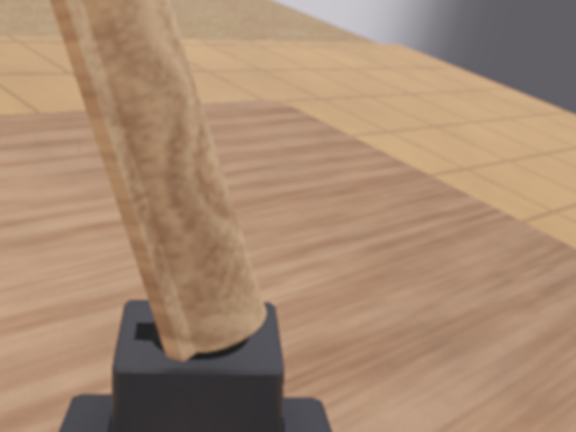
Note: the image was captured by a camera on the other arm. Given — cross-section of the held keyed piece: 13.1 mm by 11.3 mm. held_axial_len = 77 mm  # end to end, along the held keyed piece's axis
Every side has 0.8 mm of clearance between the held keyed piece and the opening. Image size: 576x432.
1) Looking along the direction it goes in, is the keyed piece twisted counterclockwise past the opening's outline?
Yes.

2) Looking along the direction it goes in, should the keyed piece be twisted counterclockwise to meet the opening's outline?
No.

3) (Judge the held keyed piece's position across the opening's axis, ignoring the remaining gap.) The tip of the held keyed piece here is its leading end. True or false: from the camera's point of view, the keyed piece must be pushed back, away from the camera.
True

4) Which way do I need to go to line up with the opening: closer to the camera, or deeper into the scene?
Deeper into the scene.

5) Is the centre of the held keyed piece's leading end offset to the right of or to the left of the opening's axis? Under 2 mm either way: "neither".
right

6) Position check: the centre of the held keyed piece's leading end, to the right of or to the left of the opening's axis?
right

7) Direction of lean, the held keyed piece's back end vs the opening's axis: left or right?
left

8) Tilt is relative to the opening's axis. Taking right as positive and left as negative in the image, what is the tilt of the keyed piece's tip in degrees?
18°

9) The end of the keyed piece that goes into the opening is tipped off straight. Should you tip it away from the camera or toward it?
away

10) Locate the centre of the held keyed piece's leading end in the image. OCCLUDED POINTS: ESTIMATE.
(220, 325)

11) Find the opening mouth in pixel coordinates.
(199, 332)

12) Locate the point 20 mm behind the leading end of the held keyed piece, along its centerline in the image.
(171, 170)

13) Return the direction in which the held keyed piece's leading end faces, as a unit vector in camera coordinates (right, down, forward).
[0.29, 0.95, 0.14]

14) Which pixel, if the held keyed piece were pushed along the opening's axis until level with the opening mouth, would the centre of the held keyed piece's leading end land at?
(219, 363)
